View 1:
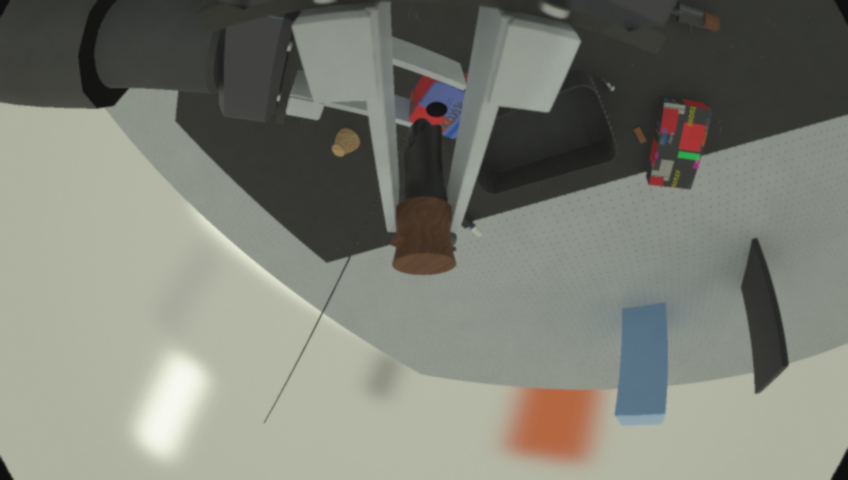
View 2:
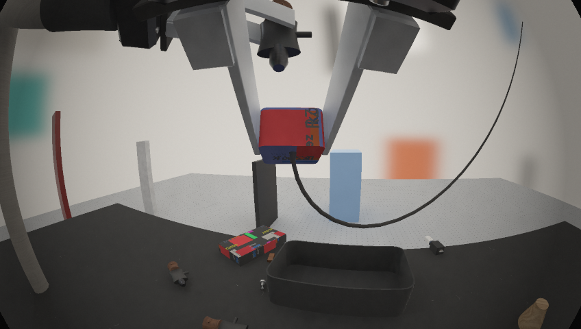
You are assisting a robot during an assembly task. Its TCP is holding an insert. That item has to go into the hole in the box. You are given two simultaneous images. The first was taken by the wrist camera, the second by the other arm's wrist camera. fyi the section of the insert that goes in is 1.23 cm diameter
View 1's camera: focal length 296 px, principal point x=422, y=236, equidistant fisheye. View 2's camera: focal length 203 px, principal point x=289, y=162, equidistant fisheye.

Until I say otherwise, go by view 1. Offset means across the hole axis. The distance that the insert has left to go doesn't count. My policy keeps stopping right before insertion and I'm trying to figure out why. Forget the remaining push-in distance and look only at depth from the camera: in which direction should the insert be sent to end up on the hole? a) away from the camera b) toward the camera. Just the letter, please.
a

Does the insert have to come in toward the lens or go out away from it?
out
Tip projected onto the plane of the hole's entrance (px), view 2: x=277, y=103
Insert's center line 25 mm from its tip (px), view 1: x=422, y=161

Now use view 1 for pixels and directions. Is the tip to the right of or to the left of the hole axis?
Left

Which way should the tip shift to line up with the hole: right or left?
Right
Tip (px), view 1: x=421, y=123
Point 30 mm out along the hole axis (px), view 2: x=292, y=79
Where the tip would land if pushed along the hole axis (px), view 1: x=422, y=90
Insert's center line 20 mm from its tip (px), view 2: x=278, y=48
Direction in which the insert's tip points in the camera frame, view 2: [0.03, 0.96, -0.29]
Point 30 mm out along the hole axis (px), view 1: x=437, y=146
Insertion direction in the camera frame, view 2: [0.00, 0.96, -0.28]
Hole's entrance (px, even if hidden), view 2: x=292, y=116

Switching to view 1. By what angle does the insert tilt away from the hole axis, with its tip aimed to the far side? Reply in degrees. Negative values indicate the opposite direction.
1
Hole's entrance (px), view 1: x=436, y=109
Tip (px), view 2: x=278, y=68

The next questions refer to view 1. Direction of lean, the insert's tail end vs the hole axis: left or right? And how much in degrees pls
Right, 1°

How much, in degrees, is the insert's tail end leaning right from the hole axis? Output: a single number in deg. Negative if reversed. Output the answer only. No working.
1

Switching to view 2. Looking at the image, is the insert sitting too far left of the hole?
Yes

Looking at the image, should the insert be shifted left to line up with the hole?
No

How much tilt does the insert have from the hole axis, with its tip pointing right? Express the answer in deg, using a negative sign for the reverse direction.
2
